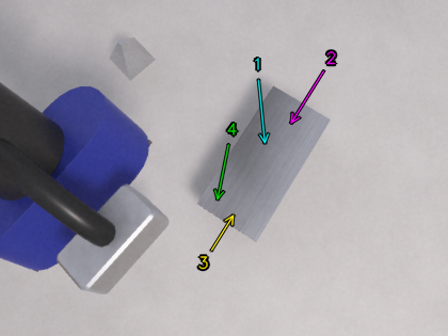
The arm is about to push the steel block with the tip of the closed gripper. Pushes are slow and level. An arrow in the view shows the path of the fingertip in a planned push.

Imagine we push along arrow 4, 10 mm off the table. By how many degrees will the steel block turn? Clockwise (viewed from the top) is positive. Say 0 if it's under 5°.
-10
